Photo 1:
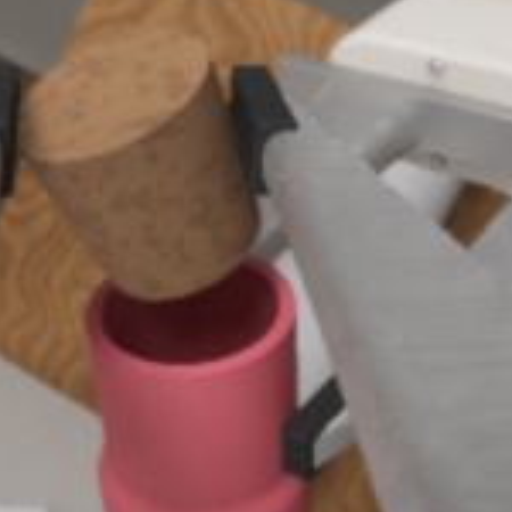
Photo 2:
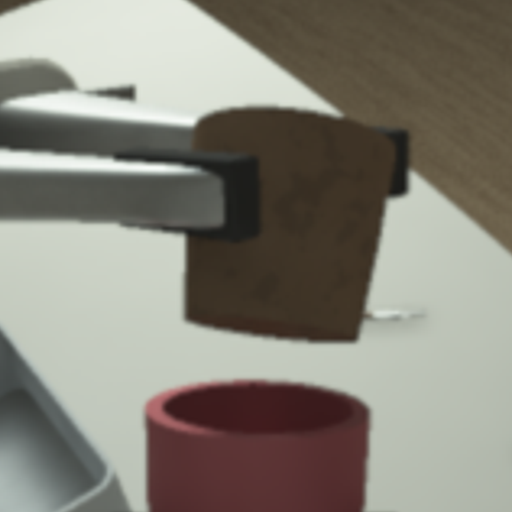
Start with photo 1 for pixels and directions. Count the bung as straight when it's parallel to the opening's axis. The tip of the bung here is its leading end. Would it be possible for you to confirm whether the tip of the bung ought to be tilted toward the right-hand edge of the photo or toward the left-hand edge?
It ought to be tilted toward the left-hand edge.

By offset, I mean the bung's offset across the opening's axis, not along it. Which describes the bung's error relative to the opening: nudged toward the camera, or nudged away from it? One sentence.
It's nudged away from the camera.

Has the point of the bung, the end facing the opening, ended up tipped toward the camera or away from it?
Away from it

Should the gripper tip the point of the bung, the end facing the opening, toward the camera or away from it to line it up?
Toward the camera
